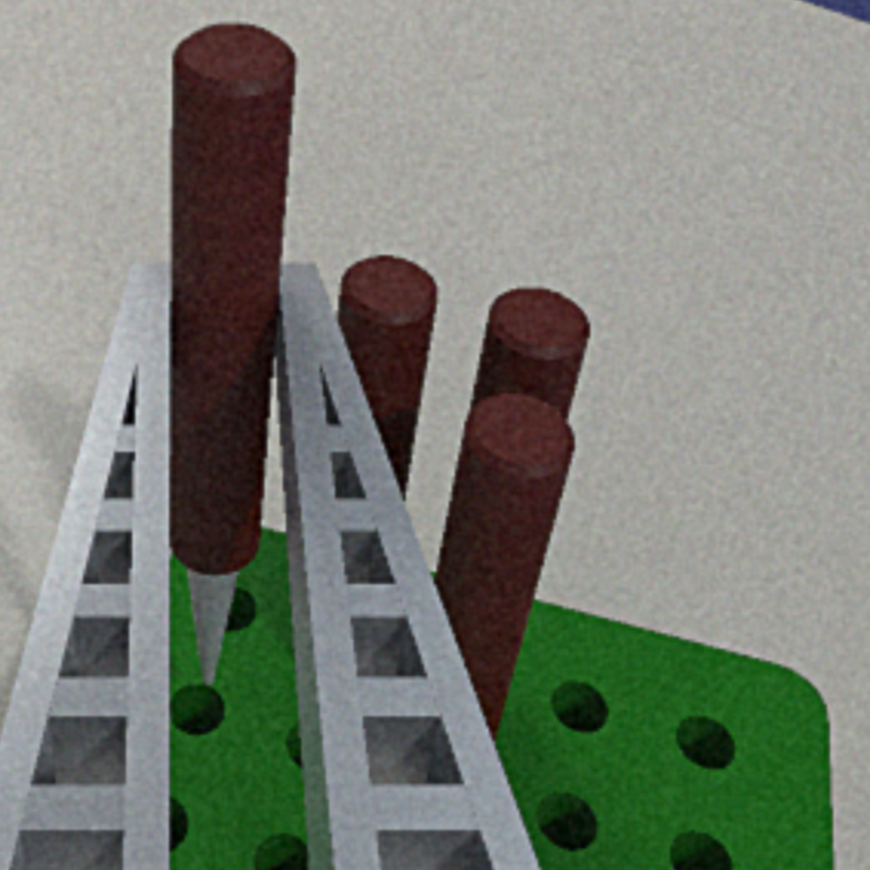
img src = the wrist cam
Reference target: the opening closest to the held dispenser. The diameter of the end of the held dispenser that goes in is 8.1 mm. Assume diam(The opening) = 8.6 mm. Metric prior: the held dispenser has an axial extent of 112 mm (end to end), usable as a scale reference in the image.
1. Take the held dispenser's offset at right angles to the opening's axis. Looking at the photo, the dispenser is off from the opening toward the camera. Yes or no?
Yes
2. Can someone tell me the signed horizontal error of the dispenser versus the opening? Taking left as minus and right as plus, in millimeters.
+1.5 mm
